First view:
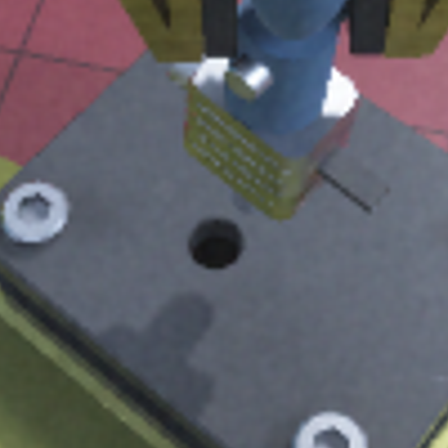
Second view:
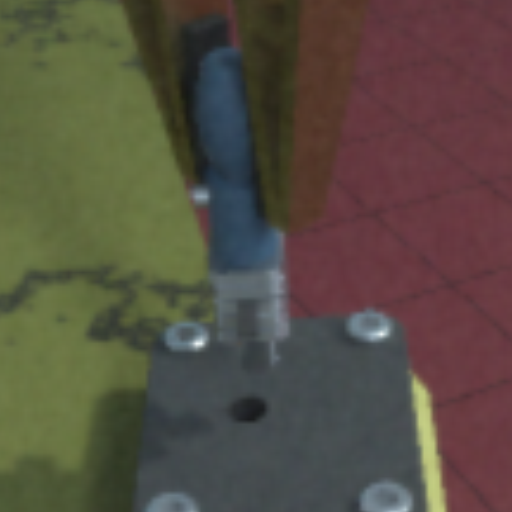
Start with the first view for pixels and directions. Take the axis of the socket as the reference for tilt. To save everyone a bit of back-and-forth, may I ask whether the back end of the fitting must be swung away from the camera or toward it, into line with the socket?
Away
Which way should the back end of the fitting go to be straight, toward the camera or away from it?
Away from the camera, by 5°.
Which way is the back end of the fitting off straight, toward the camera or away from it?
Toward the camera, by 5°.
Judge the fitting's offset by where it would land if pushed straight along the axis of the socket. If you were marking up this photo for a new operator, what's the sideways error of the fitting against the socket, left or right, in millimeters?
Right, 3.8 mm
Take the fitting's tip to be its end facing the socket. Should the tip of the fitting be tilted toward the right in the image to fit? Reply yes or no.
yes
